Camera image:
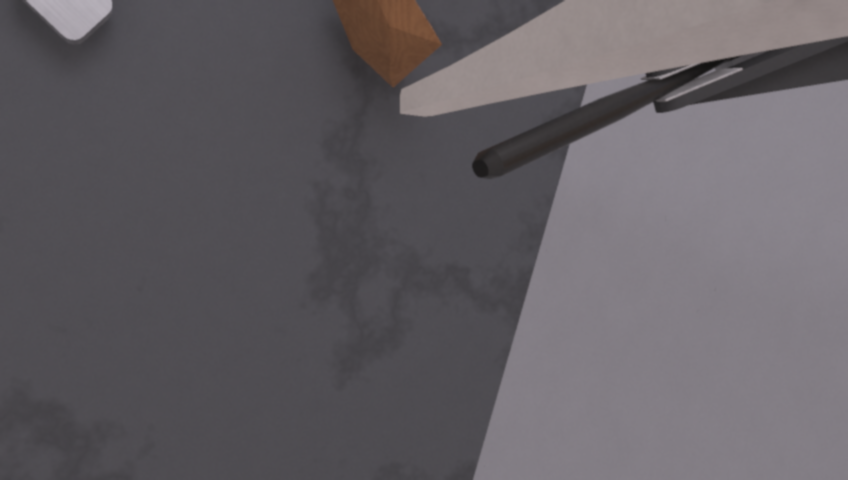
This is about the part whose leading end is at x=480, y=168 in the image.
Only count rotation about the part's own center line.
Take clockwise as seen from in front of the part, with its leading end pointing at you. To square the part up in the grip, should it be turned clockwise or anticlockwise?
Clockwise
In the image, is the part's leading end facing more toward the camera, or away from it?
Toward
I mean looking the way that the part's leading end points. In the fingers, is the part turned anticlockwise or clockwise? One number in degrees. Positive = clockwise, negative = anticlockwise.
+7
